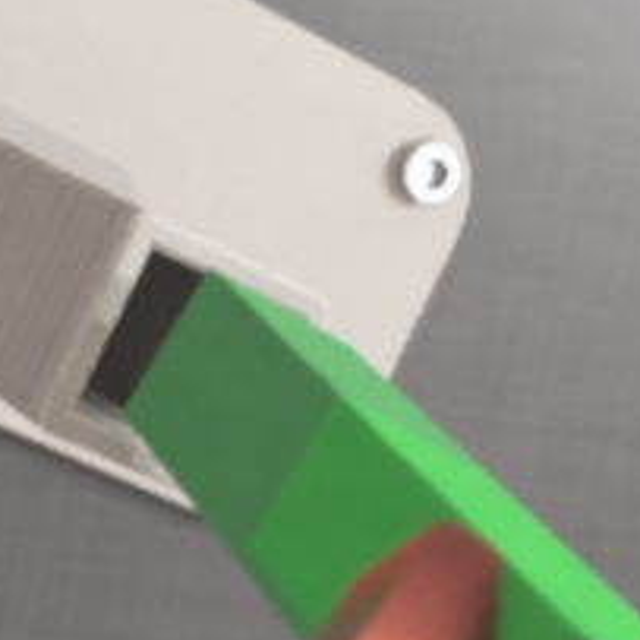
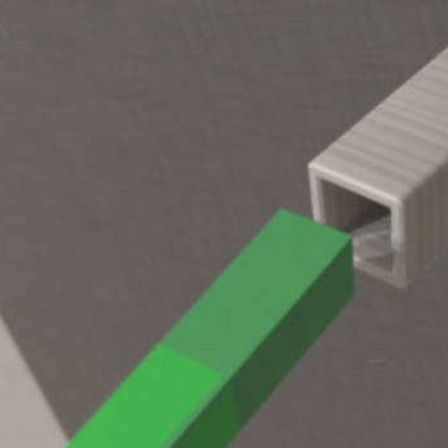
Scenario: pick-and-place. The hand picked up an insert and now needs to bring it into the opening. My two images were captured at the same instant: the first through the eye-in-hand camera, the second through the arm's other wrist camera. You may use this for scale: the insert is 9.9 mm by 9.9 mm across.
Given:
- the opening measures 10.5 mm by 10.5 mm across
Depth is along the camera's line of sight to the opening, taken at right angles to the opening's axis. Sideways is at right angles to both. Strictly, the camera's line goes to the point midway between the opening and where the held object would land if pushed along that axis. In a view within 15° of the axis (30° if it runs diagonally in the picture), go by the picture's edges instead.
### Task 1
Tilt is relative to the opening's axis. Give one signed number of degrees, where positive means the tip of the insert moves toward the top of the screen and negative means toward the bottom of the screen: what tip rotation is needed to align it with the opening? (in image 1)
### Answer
-7
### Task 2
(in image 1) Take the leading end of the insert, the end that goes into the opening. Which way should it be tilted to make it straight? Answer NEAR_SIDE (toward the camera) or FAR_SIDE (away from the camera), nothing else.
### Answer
NEAR_SIDE
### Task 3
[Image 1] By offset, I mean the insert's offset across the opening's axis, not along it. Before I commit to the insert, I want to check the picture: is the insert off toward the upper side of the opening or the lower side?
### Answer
It's off toward the upper side in the picture.
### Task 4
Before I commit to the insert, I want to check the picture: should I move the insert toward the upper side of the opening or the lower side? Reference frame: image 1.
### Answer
Move it toward the lower side in the picture.
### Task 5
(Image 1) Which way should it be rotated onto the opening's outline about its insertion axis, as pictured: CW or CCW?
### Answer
CCW
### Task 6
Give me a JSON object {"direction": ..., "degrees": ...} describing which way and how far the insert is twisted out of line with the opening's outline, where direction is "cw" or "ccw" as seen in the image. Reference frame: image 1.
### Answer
{"direction": "cw", "degrees": 3}
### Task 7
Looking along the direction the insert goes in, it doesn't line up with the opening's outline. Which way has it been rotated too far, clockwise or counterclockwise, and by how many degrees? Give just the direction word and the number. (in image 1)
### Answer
clockwise 3
